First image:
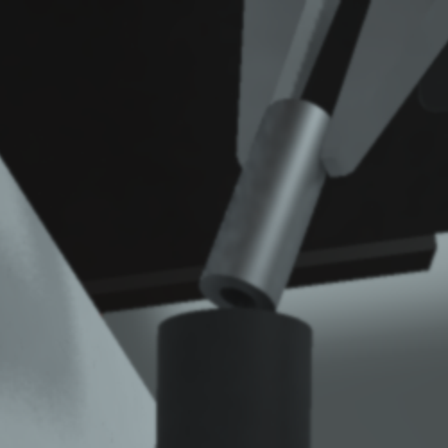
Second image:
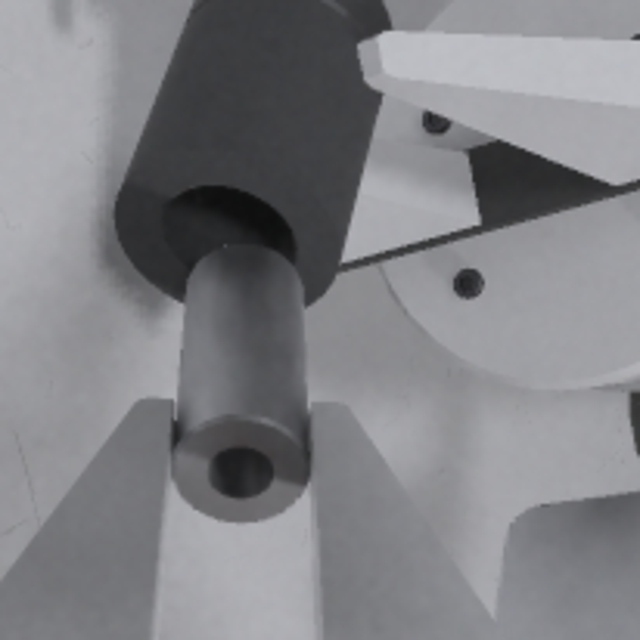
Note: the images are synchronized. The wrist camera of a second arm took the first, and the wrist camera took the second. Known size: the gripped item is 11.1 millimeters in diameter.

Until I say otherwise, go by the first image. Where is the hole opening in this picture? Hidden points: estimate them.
(234, 332)
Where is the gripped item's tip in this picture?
(237, 298)
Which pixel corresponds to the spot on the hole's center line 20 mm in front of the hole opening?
(237, 191)
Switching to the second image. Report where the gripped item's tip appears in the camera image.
(244, 295)
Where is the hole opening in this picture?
(226, 240)
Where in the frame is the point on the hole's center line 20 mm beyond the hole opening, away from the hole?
(174, 402)
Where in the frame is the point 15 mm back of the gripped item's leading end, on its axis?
(242, 385)
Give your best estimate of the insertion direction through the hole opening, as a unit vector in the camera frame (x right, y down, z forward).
[0.21, -0.81, 0.55]
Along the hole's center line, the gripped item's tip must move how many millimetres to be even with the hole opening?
3.4 mm
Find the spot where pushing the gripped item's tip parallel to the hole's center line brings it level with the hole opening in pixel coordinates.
(252, 269)
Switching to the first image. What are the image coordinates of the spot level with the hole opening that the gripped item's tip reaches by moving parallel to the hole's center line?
(237, 323)
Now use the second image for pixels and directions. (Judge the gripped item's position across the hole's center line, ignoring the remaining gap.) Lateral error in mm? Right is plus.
3.2 mm
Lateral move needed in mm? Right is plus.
-3.2 mm
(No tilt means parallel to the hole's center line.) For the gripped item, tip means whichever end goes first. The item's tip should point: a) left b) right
b
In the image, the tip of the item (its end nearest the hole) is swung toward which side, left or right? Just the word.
left
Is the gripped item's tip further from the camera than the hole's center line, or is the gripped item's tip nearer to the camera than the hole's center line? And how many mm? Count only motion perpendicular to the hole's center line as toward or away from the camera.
2.8 mm further
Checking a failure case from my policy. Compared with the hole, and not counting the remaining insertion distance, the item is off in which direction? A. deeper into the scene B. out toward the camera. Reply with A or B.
A
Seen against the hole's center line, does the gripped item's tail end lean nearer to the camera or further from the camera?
nearer
